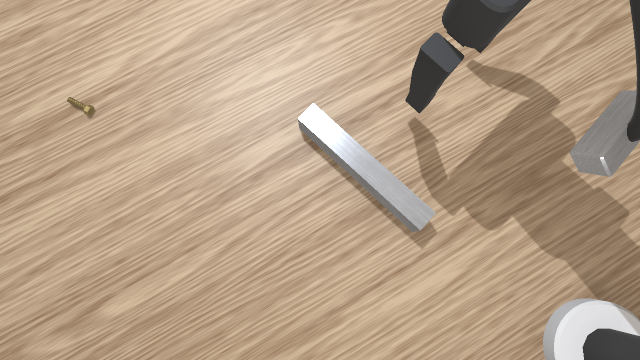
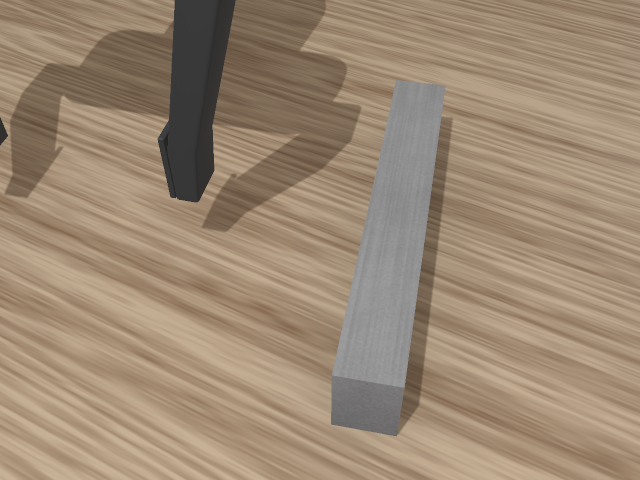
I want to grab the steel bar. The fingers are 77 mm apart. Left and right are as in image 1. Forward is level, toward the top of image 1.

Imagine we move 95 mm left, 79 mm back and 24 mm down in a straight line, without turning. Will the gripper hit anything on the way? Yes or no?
Yes
